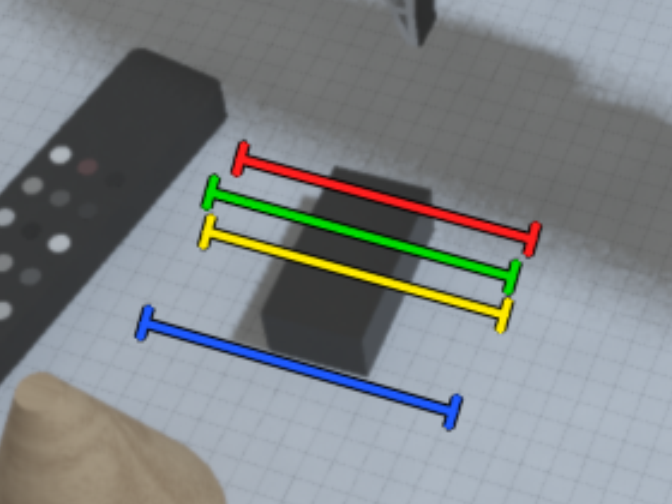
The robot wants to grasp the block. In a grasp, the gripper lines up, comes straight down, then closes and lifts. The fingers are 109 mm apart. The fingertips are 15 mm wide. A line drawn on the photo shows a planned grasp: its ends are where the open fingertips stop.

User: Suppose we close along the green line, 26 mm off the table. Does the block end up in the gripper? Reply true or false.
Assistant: false
